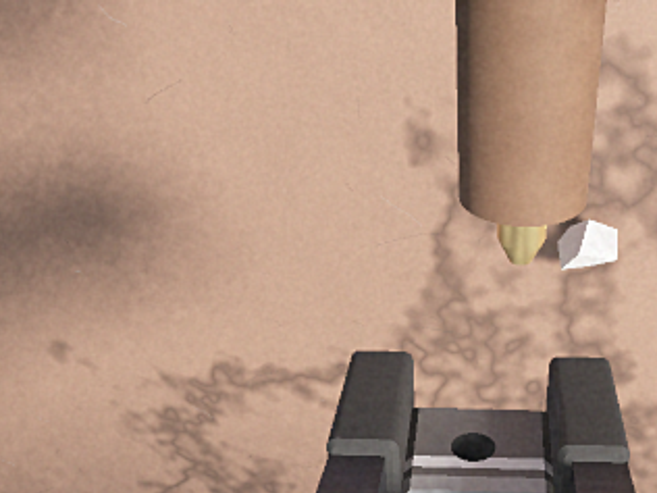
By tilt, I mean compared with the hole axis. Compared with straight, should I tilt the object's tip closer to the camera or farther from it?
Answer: Closer to the camera.

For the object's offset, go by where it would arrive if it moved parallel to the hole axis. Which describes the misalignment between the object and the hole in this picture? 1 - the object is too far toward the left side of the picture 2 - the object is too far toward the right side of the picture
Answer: 2
